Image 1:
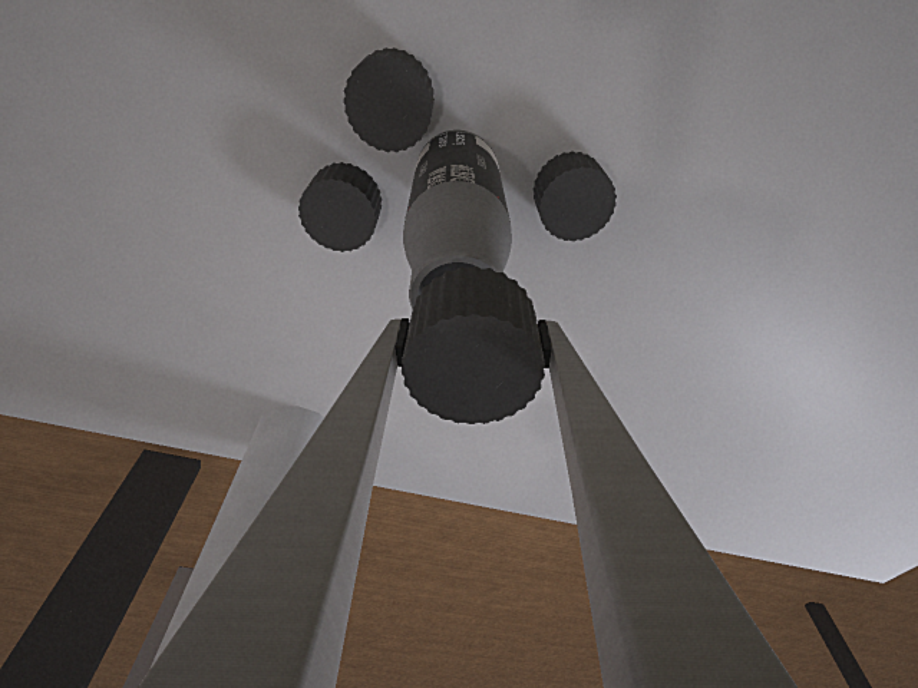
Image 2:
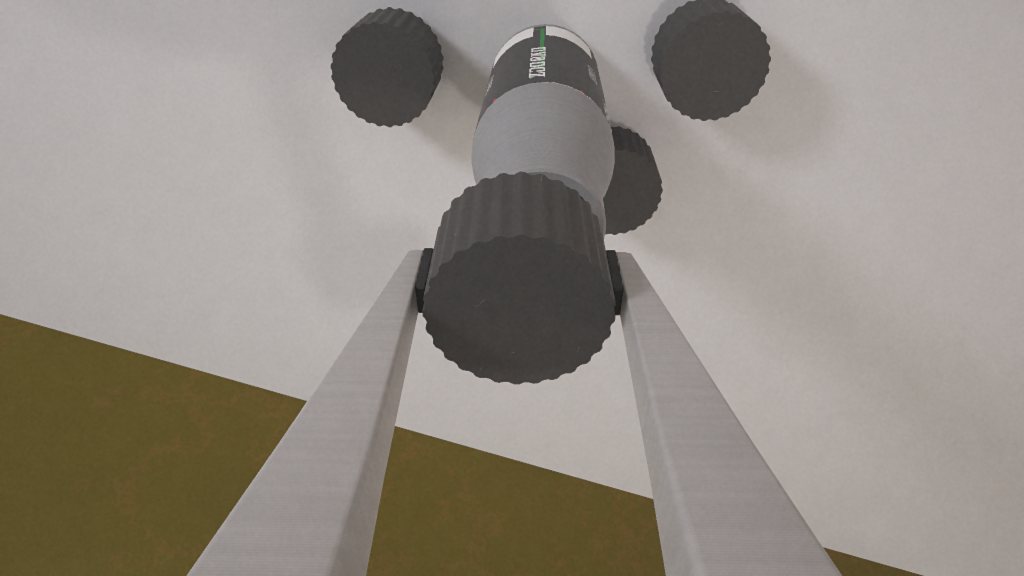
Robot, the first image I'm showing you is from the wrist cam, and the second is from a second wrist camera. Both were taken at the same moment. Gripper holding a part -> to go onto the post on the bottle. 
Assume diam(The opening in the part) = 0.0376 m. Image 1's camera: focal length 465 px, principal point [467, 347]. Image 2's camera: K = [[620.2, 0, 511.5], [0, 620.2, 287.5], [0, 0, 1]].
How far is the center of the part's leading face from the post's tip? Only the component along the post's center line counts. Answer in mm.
12.8 mm
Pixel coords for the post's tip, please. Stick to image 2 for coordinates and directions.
[540, 229]
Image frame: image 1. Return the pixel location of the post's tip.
[457, 298]
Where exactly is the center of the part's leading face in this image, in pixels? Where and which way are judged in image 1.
[473, 322]
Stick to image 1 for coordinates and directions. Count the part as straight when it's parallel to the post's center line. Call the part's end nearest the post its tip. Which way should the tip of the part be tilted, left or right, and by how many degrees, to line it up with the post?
Left, 2 degrees
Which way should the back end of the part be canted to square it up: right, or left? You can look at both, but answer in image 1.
It should be canted right.
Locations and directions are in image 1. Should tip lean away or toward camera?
toward
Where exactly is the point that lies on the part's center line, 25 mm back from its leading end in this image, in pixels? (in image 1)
[473, 367]
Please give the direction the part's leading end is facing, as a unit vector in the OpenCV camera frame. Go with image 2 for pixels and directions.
[0.02, -0.60, 0.80]
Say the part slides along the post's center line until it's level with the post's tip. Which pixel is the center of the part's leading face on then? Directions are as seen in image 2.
[521, 223]
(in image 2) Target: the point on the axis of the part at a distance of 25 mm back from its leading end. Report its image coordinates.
[518, 307]
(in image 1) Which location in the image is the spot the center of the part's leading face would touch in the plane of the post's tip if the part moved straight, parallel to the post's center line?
[472, 302]
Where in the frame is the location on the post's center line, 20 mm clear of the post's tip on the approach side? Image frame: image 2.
[539, 269]
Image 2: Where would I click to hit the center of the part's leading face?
[519, 247]
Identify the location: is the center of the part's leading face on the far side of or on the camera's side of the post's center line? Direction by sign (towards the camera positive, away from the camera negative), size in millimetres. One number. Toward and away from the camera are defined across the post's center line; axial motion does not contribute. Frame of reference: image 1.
-1.9
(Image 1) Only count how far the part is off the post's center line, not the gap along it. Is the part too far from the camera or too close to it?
Too far from the camera, by 1.9 mm.
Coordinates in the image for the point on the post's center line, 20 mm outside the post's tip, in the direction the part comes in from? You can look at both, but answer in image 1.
[458, 330]
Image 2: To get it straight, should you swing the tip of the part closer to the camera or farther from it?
farther
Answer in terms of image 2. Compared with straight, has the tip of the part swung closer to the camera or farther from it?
closer
